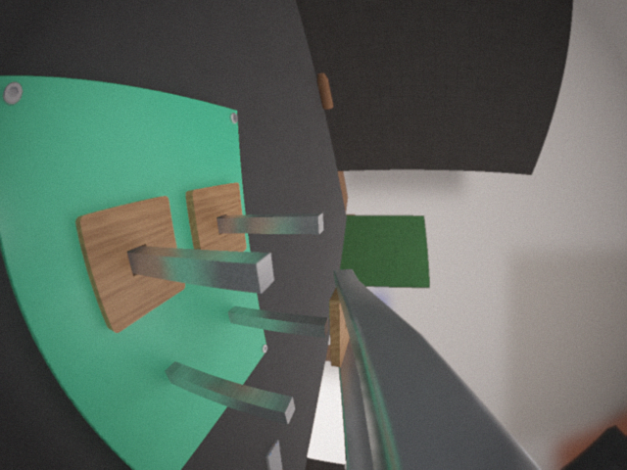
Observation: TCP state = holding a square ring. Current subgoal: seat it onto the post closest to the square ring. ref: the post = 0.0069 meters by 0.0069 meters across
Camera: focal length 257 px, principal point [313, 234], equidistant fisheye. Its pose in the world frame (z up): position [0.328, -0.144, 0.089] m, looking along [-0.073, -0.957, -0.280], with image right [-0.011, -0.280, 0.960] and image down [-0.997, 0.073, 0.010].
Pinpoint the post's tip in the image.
[326, 327]

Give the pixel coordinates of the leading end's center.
[337, 317]

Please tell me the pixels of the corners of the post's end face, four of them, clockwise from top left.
[328, 317], [328, 329], [325, 337], [324, 325]

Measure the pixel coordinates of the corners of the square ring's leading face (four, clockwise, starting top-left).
[343, 270], [344, 328], [330, 367], [328, 300]

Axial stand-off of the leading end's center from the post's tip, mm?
3 mm

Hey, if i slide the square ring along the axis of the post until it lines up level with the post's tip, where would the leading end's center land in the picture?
[331, 316]

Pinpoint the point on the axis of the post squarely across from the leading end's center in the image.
[334, 328]

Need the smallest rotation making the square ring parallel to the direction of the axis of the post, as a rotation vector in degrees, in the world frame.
[0, 0, 0]

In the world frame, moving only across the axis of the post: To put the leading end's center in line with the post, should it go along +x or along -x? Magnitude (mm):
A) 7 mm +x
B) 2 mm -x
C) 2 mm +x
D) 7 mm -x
B

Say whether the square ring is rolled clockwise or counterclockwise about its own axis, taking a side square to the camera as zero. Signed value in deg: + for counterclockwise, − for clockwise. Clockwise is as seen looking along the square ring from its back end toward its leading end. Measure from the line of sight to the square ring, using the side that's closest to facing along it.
31

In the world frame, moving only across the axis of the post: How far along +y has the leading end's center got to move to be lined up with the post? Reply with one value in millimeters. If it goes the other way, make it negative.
9

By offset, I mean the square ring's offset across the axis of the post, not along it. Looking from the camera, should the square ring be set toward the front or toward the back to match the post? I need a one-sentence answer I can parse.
It should be set toward the front.

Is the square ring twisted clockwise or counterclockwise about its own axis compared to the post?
clockwise
